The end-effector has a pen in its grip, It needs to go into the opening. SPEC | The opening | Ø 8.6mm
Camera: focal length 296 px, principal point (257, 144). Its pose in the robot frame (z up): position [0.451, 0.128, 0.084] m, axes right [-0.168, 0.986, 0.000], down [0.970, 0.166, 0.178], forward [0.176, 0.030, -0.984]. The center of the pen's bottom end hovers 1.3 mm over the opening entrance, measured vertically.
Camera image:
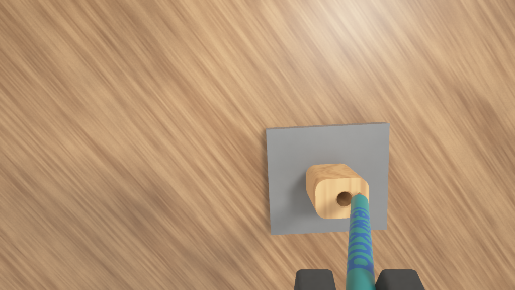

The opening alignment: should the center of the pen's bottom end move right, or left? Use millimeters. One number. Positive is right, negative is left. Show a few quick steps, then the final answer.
Leading end at (359, 192), opening at (344, 199)
Gap along the axis ≈ 1.3 mm
Pushed straight in, it lands at (358, 191)
Its miss has a component of 13.4 px right
Scale that way ≈ 1.84 px/mm
Offset = 13.4 / 1.84 = 7.3 mm
=> -7.3
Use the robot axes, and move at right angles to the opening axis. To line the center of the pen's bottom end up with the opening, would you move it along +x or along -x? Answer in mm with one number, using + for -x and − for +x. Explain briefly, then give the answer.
Move right ≈ -7.3 mm, along [-0.17, 0.99, 0.00]
Move toward the bottom of the picture ≈ 4.4 mm, along [0.99, 0.17, 0.00]
x: -7.3 × -0.17 + 4.4 × 0.99 = 5.6 mm
=> -5.6
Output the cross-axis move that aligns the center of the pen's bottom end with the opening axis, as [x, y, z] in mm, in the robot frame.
[5.6, -6.4, 0.0]
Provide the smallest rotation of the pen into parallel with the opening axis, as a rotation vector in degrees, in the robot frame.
[-18, -4, 0]
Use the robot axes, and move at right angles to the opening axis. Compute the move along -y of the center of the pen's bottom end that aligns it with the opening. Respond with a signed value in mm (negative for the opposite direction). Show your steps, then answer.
Move right ≈ -7.3 mm, along [-0.17, 0.99, 0.00]
Move toward the bottom of the picture ≈ 4.4 mm, along [0.99, 0.17, 0.00]
y: -7.3 × 0.99 + 4.4 × 0.17 = -6.5 mm
=> 6.5
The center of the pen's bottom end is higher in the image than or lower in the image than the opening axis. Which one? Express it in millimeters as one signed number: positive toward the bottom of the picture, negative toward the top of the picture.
-4.4
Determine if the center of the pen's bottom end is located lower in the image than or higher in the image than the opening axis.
Higher
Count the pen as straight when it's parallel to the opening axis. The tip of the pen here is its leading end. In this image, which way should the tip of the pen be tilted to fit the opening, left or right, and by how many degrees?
Left, 18 degrees
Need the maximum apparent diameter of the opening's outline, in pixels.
16 px
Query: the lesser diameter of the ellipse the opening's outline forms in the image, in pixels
15 px
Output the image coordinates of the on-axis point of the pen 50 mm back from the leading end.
(360, 236)
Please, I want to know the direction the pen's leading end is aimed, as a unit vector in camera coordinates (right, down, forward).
[0.32, -0.19, 0.93]
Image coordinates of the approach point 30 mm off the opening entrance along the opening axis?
(364, 223)
